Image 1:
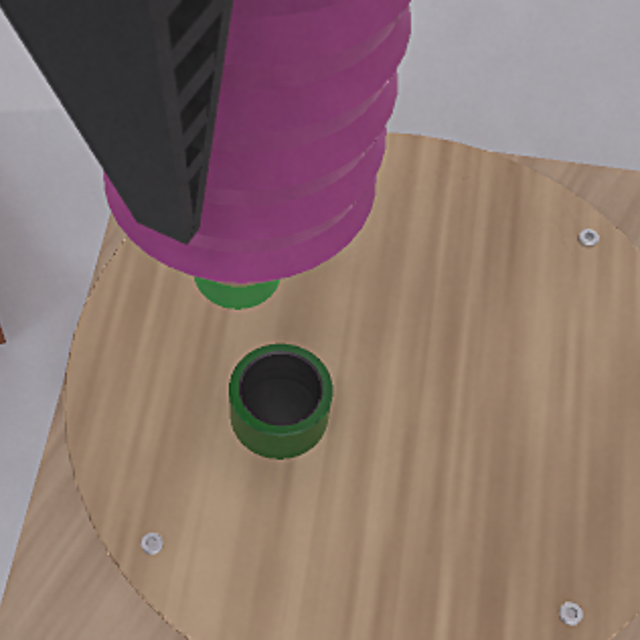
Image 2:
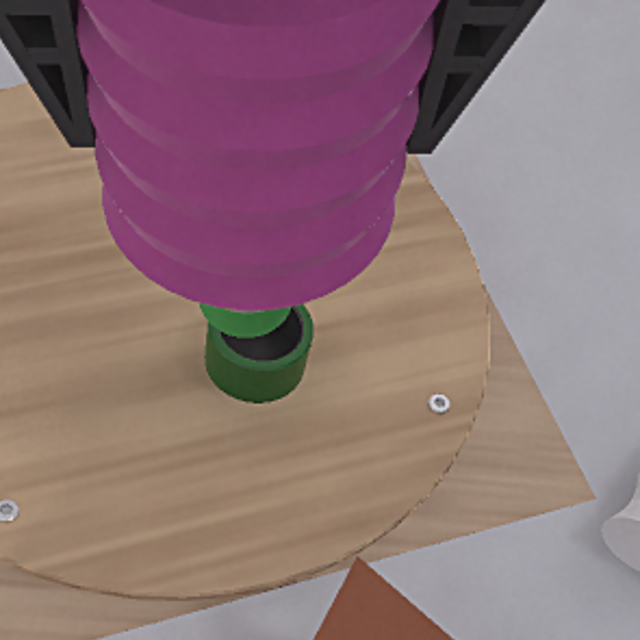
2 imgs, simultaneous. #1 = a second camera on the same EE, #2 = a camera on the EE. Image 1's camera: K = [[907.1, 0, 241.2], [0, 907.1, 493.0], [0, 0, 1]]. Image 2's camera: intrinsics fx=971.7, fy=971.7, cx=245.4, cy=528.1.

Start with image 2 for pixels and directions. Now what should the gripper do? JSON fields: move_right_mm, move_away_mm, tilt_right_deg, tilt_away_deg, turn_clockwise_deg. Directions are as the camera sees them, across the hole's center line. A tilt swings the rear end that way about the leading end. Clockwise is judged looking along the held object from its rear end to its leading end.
{"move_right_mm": 3.4, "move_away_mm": 12.4, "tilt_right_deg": 4, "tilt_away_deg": 1, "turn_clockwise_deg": 0}
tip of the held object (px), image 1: x=237, y=275
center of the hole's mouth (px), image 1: x=280, y=387
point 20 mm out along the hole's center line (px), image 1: x=284, y=331
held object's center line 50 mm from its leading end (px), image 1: x=245, y=10
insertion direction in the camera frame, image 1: [0.01, 0.36, 0.93]
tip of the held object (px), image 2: x=245, y=301
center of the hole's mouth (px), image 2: x=261, y=325
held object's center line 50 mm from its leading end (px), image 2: x=255, y=18
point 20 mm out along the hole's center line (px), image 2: x=274, y=251
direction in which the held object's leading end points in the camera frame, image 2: [-0.02, 0.42, 0.91]
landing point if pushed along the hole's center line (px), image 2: x=233, y=377
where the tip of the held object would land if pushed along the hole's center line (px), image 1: x=238, y=341
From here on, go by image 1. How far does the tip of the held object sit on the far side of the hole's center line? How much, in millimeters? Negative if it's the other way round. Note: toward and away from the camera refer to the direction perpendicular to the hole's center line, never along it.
9.8
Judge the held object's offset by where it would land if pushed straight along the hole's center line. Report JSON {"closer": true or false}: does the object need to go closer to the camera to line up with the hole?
{"closer": true}
